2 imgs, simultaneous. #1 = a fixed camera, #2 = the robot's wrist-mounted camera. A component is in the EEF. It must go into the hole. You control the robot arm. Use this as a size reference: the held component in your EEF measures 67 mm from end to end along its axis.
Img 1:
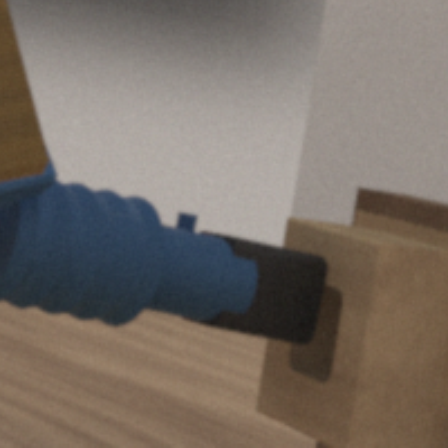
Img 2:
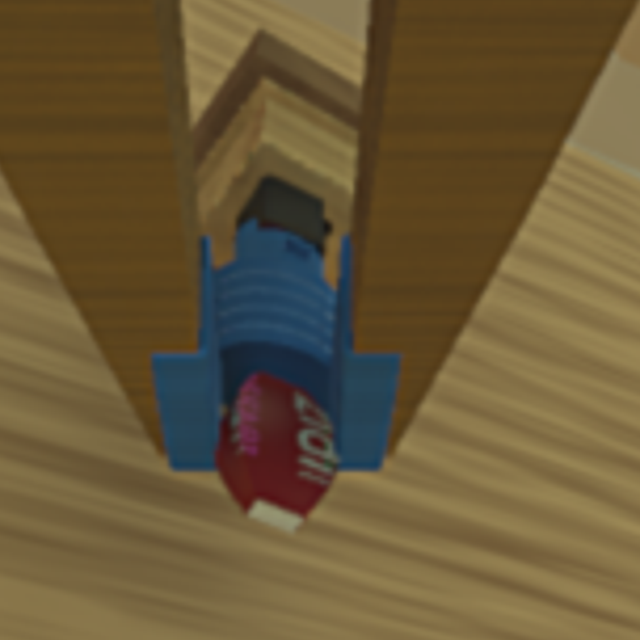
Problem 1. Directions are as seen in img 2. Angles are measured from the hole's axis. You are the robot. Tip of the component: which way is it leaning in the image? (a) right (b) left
b
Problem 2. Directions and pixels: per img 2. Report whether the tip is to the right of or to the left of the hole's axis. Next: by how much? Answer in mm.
1.6 mm left
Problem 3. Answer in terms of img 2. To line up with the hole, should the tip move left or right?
right
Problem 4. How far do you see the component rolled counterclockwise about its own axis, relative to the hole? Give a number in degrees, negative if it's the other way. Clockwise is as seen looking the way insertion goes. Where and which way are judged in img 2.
3
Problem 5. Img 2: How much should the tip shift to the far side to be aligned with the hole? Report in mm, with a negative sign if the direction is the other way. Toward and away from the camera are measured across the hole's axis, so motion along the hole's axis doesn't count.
4.6
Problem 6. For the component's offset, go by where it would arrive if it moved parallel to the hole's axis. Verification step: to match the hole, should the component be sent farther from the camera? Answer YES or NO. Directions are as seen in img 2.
YES
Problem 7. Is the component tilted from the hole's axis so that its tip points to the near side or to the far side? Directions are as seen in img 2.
far side
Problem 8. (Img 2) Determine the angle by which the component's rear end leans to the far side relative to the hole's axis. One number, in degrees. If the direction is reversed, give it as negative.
-4
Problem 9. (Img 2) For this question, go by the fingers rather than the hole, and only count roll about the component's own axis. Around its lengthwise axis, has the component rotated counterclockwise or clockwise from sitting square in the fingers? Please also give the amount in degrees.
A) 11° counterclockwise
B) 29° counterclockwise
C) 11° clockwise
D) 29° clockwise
D
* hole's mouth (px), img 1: (315, 330)
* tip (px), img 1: (300, 297)
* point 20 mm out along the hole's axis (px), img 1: (168, 314)
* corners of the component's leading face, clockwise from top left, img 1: (289, 252), (330, 259), (312, 345), (271, 334)
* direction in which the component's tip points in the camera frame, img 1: [0.85, 0.27, 0.46]
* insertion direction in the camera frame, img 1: [0.87, 0.19, 0.45]
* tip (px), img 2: (279, 211)
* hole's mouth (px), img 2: (288, 233)
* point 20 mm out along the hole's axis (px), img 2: (280, 315)
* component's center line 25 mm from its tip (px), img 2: (278, 308)
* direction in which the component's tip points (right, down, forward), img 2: [0.02, -0.70, 0.71]
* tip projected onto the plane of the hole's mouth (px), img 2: (280, 208)
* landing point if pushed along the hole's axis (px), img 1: (306, 298)
